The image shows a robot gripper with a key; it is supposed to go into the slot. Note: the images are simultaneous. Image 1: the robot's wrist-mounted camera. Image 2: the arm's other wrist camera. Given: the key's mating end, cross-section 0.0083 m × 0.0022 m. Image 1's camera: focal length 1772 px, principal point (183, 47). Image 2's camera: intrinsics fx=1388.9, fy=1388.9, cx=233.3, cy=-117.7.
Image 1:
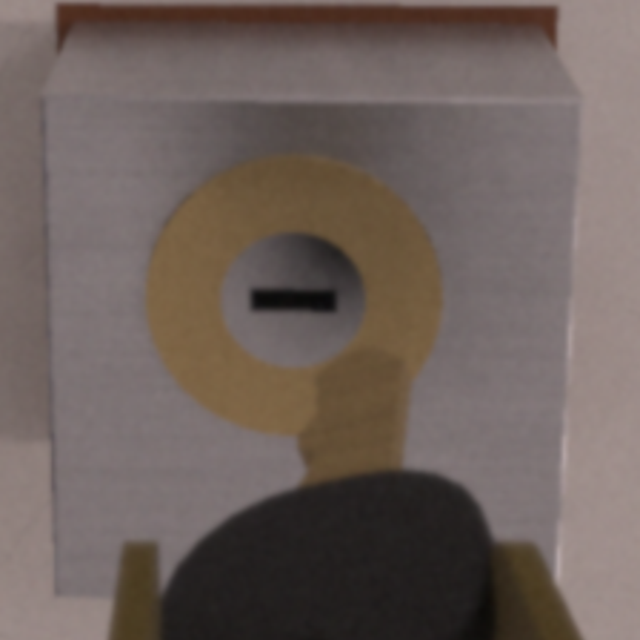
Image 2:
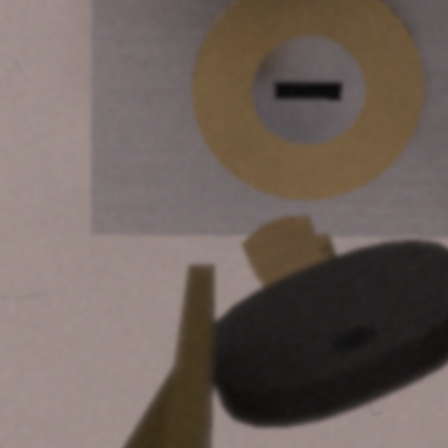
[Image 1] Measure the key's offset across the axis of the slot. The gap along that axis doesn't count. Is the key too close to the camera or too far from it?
Too close

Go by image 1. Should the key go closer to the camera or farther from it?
Farther

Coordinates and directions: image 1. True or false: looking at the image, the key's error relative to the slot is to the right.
True

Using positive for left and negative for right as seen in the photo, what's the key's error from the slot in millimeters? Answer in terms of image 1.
-5.8 mm

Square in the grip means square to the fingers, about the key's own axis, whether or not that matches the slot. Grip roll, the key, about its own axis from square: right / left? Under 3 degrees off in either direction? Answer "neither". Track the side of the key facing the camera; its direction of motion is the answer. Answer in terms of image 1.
Left

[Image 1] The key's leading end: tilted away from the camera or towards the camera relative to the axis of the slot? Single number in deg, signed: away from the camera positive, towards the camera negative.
-8.0

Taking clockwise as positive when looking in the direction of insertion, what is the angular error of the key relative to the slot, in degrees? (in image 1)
-20.4°

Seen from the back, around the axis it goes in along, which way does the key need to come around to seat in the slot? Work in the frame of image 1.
Clockwise
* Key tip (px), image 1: (362, 359)
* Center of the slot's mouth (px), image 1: (293, 300)
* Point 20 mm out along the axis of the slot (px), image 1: (295, 389)
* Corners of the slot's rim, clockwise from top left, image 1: (250, 288), (337, 289), (336, 312), (250, 311)
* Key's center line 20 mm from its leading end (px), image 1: (338, 512)
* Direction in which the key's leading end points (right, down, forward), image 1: [0.18, -0.39, 0.90]
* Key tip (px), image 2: (276, 229)
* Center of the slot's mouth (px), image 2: (308, 90)
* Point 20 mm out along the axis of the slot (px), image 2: (321, 148)
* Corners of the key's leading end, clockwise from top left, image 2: (261, 225), (283, 216), (290, 234), (268, 243)
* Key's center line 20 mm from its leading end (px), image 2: (315, 289)
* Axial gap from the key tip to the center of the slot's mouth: 27.4 mm
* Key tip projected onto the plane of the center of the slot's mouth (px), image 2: (264, 138)
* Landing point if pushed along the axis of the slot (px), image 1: (348, 240)

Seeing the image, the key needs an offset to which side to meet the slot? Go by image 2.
The right

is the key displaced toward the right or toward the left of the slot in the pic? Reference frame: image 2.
toward the left
